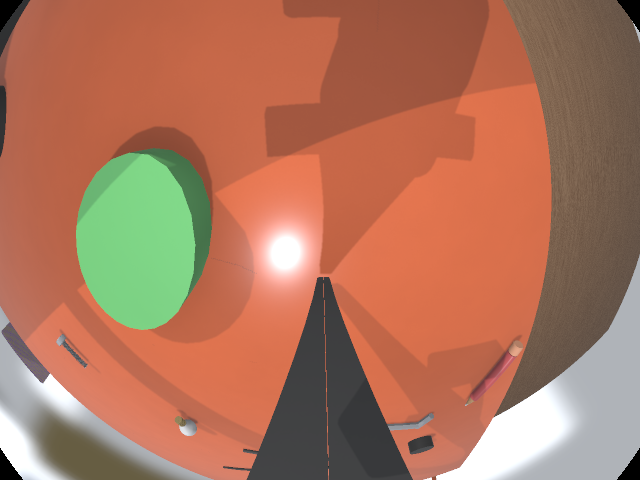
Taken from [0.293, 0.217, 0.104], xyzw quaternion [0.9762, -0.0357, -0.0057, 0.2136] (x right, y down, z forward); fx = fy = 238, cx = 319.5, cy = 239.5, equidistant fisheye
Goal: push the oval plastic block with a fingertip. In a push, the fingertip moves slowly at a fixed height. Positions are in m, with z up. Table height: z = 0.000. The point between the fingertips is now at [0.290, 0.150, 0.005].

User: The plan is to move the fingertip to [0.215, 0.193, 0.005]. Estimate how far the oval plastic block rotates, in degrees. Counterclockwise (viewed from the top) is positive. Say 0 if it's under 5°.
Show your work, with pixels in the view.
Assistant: The push goes from [323, 280] to [167, 213].
In the view, it goes mostly left.
The center of mass is at [131, 253]. Projected to the push's height, it's at [135, 249].
The push's line passes above the center of mass.
Pushing left, above the center of mass, turns it counterclockwise.
Answer: 16

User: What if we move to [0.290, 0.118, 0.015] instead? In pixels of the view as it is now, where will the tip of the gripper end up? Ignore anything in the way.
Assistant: [327, 338]
